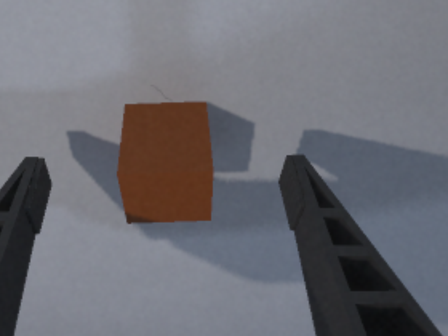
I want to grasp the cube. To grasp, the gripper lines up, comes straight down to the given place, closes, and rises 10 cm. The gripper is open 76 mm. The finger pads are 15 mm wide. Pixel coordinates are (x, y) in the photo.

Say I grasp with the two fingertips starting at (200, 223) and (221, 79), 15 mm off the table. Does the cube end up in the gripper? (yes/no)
yes
